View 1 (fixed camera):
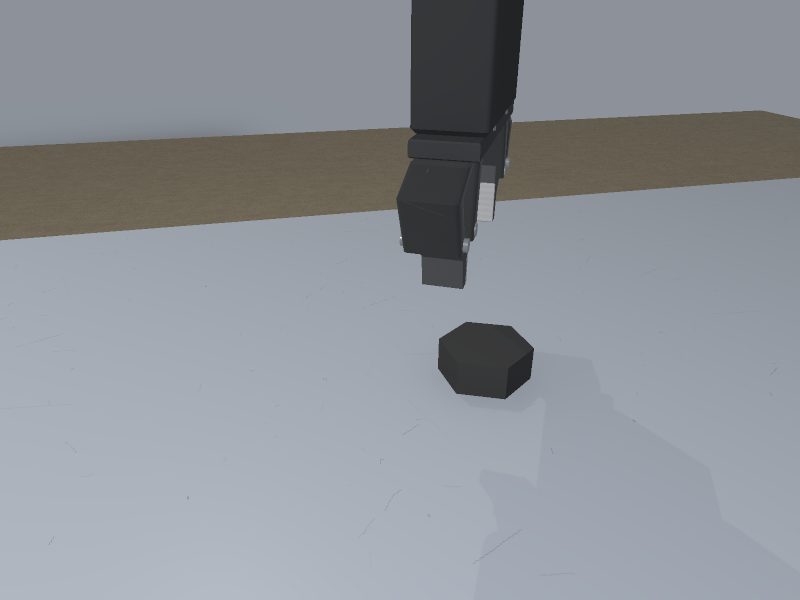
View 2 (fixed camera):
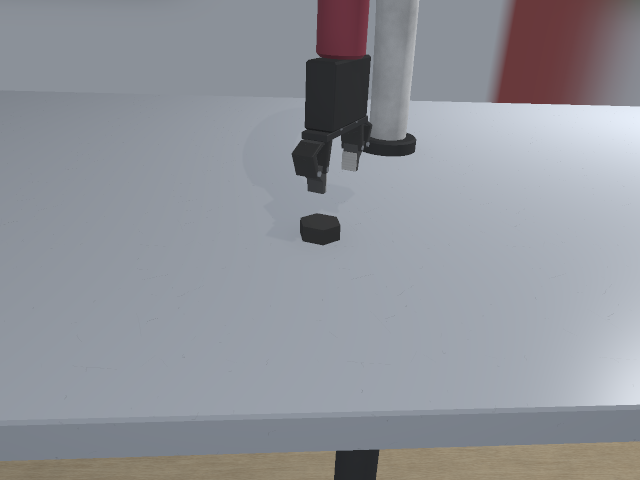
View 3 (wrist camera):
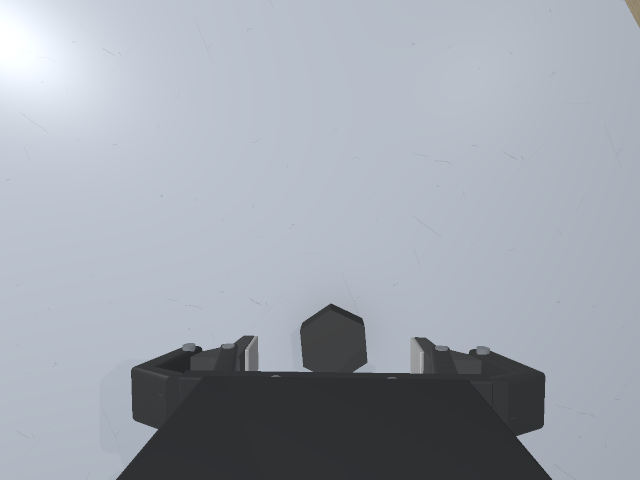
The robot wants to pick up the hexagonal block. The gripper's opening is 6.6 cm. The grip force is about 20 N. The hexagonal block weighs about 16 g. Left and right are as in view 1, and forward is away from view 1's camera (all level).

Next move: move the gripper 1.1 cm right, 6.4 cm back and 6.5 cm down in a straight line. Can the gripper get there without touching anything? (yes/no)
no
